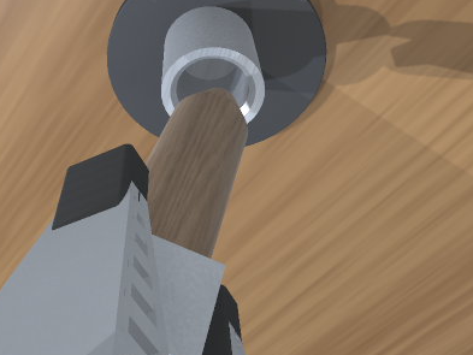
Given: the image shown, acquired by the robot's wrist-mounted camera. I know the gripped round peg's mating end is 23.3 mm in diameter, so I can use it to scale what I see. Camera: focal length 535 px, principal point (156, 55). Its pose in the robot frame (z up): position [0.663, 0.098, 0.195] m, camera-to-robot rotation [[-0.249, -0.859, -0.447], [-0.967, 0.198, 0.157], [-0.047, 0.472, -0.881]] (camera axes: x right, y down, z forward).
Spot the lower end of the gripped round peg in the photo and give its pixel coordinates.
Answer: (219, 102)

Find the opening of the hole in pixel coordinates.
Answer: (212, 93)

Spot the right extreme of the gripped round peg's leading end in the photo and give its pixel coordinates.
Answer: (236, 103)

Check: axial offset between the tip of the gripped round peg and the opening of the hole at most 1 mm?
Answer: No

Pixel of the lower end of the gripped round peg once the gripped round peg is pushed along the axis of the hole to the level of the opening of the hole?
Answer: (217, 89)

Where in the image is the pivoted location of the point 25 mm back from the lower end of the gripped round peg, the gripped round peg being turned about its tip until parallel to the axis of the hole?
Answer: (224, 151)

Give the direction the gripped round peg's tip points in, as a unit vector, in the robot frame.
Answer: [-0.07, -0.26, -0.96]

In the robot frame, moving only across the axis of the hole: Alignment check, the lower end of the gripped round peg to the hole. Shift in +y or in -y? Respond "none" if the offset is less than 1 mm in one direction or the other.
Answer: +y

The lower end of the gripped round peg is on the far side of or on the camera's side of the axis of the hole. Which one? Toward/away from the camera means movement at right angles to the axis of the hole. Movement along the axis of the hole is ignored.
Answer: Camera's side

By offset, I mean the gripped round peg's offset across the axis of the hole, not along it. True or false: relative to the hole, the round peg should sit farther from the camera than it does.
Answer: True

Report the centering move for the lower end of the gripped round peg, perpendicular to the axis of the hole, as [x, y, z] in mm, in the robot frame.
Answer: [-1.1, 2.0, 0.0]

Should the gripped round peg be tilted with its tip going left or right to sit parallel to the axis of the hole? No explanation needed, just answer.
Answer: Left

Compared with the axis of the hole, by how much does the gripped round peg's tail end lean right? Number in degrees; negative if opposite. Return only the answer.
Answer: -16

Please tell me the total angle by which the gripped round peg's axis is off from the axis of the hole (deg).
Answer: 16
